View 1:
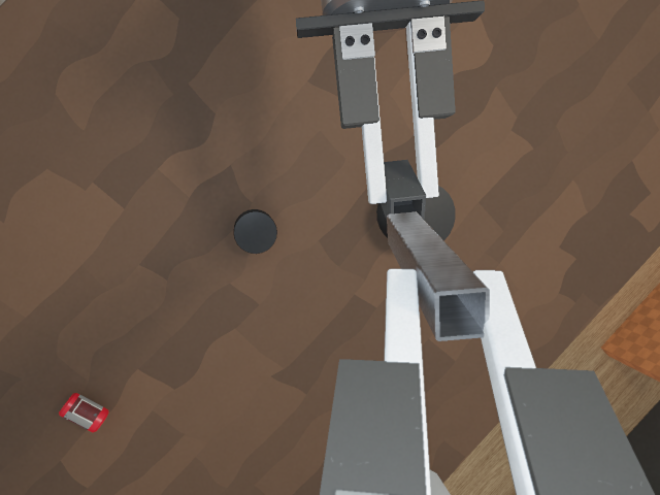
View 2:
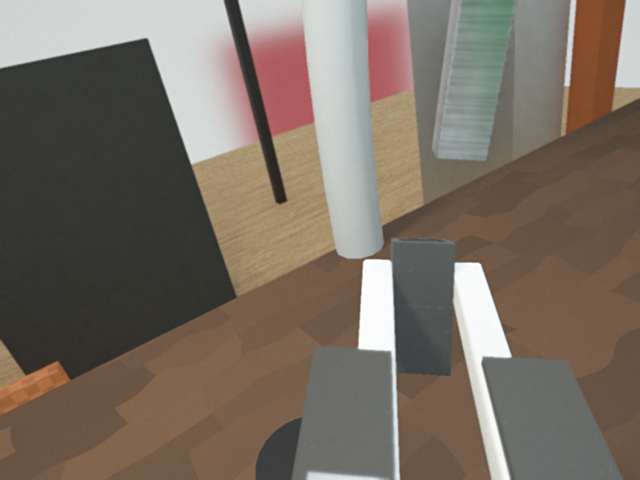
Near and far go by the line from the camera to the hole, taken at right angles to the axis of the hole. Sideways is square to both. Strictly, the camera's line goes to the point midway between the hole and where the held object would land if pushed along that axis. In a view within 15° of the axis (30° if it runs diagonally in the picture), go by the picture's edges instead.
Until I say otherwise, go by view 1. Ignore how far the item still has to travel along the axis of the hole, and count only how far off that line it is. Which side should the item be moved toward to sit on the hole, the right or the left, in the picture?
right
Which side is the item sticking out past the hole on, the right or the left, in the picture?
left
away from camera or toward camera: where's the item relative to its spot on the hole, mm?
toward camera, 13 mm
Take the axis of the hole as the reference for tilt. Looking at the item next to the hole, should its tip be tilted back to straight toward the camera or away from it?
Its tip should be tilted back toward the camera.
